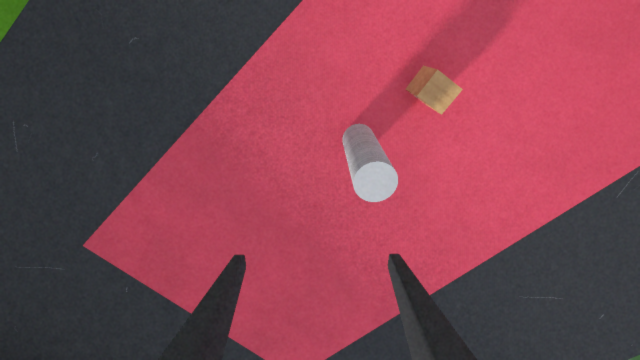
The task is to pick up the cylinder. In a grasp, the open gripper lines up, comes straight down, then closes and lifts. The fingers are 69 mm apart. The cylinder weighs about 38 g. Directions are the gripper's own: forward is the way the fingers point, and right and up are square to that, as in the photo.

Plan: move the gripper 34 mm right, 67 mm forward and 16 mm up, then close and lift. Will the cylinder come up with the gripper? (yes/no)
yes

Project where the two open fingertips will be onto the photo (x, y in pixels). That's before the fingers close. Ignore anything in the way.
(316, 173) and (420, 173)

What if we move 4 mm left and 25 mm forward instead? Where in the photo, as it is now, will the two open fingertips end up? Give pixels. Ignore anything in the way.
(248, 231) and (371, 230)

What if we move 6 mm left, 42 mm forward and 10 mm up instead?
(248, 199) and (364, 198)
